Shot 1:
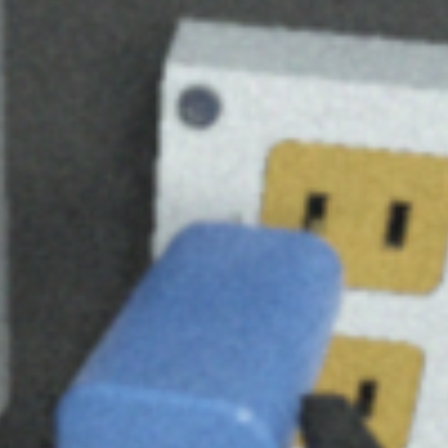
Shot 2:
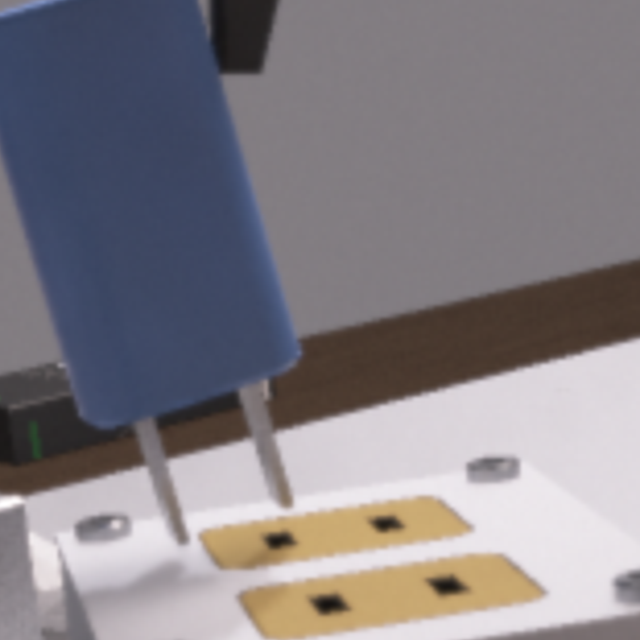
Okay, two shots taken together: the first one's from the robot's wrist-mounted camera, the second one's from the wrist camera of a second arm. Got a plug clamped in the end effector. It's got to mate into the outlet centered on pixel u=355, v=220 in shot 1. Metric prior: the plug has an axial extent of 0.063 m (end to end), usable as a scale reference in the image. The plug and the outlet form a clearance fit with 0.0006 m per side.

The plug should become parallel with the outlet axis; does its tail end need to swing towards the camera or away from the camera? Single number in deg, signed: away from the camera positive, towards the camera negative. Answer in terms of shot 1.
1

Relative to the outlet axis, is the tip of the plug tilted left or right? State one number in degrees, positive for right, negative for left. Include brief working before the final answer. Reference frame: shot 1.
Tip at (277,233)
50 mm back along its center line: (192,401)
If it were straight, that would be at (260,413)
The difference has a component of 68.2 px left
At about 8.36 px/mm, that's 68.2 / 8.36 = 8.2 mm
Its tail end leans asin(8.2 / 50) = 9° that way, so its tip points right
=> 9
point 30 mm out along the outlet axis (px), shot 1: (358,315)
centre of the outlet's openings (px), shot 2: (332,531)
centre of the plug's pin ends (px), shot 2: (232,523)
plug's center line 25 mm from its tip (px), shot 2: (170,317)
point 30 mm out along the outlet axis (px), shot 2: (303,278)
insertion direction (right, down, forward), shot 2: [0.11, 0.98, 0.16]
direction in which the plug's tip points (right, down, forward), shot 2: [0.27, 0.95, 0.18]
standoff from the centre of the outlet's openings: 3.3 mm
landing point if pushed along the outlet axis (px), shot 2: (235,550)
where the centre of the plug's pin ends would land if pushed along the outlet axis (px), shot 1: (278,224)

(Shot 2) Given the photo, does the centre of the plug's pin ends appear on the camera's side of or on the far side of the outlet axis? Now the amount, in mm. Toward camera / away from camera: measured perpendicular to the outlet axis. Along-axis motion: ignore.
3.5 mm to the camera's side

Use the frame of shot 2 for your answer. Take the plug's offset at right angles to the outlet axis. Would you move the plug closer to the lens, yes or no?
No
